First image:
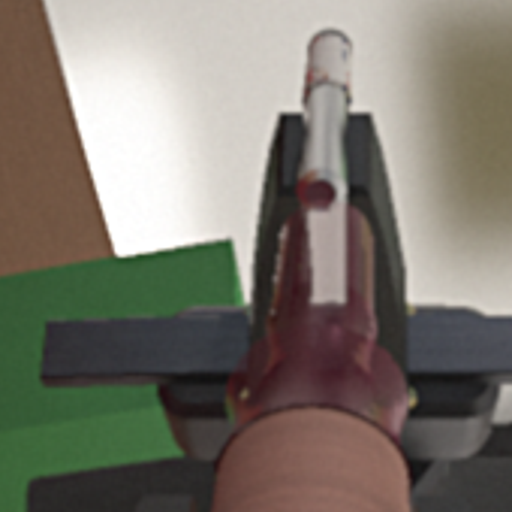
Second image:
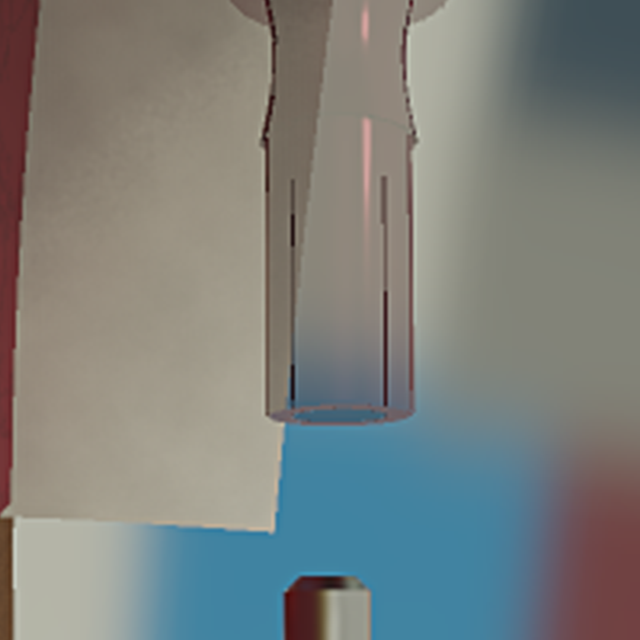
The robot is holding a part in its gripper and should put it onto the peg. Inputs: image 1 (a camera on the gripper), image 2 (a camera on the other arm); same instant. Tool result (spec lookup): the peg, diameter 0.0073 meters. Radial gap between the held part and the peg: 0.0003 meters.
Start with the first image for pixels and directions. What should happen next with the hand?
Shift the part 1 mm left and 1 mm closer to the camera. Then slide it straight on.

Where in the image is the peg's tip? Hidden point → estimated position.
(321,193)

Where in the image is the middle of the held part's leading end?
(326,238)

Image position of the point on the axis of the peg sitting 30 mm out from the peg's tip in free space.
(316,283)

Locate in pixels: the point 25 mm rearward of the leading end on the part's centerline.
(321,329)

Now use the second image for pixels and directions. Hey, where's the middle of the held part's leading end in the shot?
(339,415)

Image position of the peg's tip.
(327,576)

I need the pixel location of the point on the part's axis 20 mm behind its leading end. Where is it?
(338,192)

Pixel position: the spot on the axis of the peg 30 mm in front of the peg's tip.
(329,236)

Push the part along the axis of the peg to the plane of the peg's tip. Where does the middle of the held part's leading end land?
(339,575)

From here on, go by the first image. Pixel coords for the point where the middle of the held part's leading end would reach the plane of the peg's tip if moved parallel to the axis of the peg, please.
(328,201)
